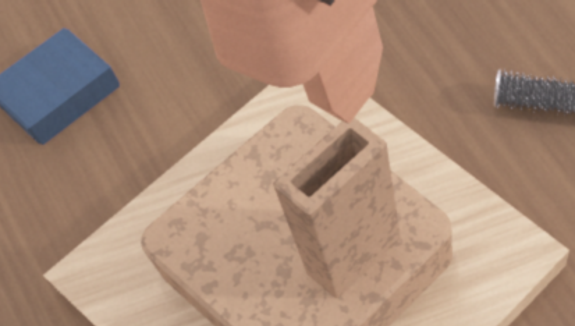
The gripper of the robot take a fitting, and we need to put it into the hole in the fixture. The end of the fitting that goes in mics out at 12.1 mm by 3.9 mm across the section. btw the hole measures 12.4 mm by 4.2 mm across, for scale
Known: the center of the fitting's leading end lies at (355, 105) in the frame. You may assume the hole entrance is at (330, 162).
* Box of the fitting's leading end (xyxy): [337, 87, 374, 123]
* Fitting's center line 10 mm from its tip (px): (339, 50)
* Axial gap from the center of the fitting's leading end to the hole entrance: 9.6 mm
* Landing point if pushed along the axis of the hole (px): (363, 146)
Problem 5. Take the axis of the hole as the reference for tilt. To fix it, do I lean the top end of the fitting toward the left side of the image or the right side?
Right side
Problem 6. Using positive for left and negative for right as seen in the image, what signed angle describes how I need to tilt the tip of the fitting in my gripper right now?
4°
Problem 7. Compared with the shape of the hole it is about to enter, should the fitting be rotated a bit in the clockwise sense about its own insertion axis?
Yes
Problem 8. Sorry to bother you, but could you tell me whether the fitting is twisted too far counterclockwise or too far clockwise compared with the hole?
Counterclockwise
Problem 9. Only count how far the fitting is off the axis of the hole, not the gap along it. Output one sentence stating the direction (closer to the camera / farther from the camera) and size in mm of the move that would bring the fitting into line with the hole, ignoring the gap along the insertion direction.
Move it 1.6 mm closer to the camera.
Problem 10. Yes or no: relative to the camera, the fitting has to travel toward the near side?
Yes
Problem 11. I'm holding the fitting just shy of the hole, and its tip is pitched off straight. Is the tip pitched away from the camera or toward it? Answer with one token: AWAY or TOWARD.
TOWARD
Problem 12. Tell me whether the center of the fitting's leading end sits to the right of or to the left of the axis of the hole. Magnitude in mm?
Right, 5.2 mm
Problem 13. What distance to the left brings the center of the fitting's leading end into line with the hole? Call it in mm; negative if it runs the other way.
+5.2
